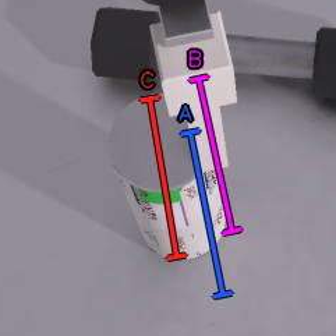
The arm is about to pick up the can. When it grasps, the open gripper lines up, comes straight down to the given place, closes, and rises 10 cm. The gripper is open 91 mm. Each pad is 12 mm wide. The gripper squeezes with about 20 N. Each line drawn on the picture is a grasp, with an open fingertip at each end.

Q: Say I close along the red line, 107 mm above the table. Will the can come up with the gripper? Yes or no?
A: Yes
